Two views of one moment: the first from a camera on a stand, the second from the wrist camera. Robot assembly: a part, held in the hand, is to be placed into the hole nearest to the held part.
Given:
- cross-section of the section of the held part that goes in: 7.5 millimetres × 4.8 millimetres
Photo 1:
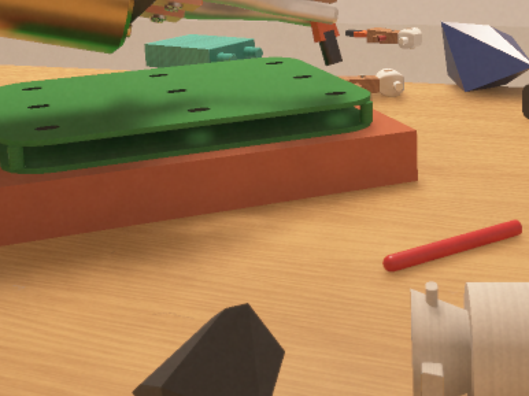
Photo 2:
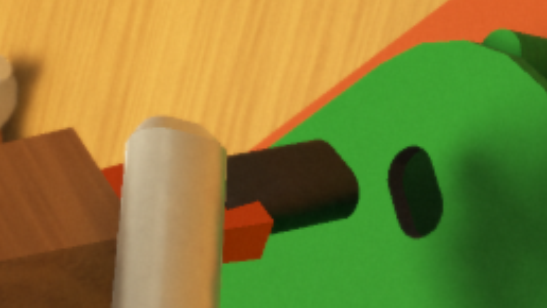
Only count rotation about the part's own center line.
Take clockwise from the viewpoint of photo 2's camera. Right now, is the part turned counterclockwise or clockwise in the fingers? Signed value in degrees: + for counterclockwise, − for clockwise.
+23.8
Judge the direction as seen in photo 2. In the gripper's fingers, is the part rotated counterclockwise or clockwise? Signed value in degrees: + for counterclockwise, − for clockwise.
+23.8
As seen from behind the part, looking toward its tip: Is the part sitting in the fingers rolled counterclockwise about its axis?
yes
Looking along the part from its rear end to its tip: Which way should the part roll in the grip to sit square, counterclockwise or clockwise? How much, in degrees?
23.8° clockwise
